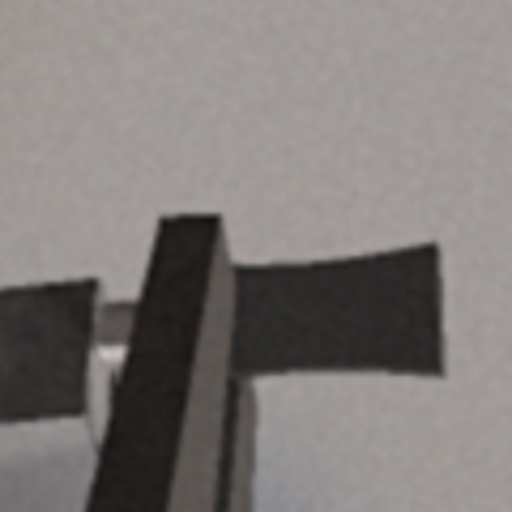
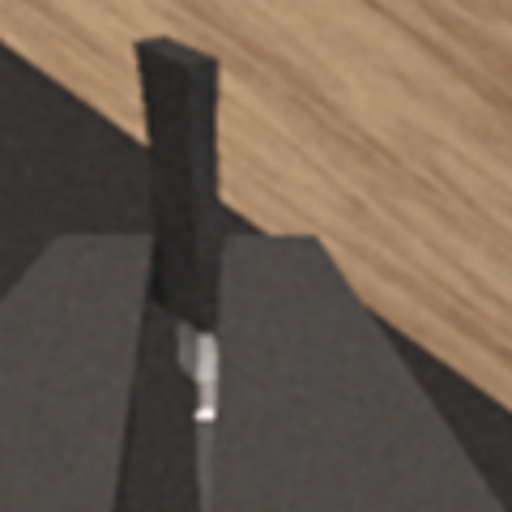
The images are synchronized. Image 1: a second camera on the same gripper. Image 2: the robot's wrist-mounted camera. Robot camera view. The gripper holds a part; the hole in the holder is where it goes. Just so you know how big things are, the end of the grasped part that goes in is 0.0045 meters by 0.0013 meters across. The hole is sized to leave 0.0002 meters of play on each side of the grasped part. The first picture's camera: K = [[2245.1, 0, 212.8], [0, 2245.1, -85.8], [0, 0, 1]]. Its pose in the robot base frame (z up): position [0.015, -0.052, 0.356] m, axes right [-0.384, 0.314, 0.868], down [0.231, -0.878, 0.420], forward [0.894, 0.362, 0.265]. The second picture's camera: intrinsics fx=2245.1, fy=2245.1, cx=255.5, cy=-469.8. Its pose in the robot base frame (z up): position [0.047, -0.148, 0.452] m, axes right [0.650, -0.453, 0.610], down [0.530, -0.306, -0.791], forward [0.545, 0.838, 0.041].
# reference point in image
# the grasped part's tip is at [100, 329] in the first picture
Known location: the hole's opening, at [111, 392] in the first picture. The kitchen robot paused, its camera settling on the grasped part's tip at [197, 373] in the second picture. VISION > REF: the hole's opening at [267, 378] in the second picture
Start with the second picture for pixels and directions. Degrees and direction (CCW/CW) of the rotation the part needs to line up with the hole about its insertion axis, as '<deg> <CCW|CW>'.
29 CW
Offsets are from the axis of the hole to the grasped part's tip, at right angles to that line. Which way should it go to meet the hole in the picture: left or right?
Right
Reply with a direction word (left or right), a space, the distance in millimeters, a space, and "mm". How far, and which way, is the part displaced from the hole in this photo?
left 5.4 mm
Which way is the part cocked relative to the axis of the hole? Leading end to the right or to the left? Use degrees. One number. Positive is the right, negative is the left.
+1
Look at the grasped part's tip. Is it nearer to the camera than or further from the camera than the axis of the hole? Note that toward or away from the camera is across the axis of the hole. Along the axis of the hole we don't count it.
Further
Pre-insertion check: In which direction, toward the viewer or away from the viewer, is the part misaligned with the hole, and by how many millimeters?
Away from the viewer, 1.4 mm
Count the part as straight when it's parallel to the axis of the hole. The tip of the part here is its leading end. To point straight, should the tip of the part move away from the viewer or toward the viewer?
toward
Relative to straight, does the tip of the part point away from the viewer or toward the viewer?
away
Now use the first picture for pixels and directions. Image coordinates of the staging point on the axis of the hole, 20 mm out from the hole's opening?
[380, 365]
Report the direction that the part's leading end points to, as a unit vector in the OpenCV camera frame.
[-0.97, 0.09, 0.21]
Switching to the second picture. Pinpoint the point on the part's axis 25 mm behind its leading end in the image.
[175, 49]
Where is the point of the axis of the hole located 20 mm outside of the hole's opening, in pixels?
[255, 112]
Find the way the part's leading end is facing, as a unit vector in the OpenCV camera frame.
[0.07, 1.00, 0.03]
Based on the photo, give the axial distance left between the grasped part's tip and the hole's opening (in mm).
0.2 mm
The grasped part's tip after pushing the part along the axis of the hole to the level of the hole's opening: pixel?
[197, 376]
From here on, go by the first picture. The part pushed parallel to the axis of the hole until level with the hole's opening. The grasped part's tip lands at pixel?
[97, 329]
